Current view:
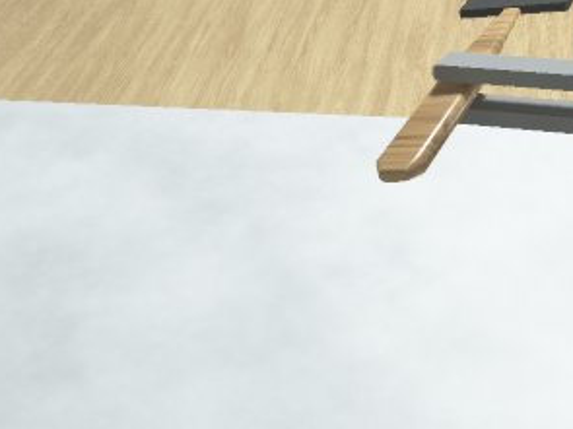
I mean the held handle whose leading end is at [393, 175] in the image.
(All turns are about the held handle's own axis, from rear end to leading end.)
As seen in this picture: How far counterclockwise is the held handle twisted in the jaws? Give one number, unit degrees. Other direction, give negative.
8.1

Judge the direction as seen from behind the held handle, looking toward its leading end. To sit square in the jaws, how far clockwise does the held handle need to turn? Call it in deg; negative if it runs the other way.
-8.1

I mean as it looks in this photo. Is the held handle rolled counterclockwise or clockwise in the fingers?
Counterclockwise
